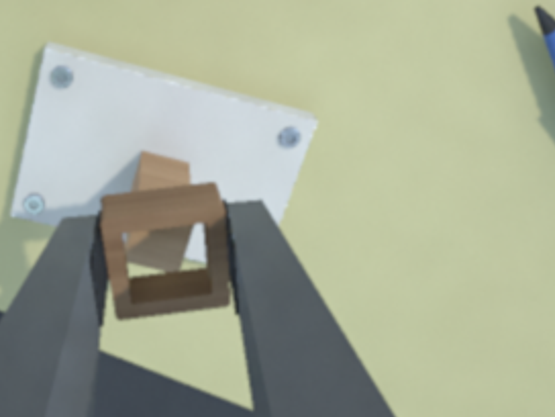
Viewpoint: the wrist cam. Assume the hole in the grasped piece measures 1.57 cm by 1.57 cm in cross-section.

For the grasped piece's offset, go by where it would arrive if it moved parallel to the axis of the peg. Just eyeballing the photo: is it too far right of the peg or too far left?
It's too far right.

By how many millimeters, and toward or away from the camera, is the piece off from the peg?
7 mm toward the camera.

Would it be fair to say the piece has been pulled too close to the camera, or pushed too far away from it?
pulled

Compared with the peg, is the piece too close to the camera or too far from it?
Too close

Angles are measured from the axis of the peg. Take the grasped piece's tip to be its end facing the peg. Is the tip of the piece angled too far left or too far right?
Too far left

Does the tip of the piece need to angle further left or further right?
Further right

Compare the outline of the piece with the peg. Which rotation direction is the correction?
Clockwise

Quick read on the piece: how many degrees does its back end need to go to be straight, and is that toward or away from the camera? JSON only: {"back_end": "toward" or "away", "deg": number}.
{"back_end": "toward", "deg": 4}

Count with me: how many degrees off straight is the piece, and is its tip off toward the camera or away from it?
4 degrees, toward the camera.

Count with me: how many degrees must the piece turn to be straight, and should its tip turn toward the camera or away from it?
4 degrees, away from the camera.
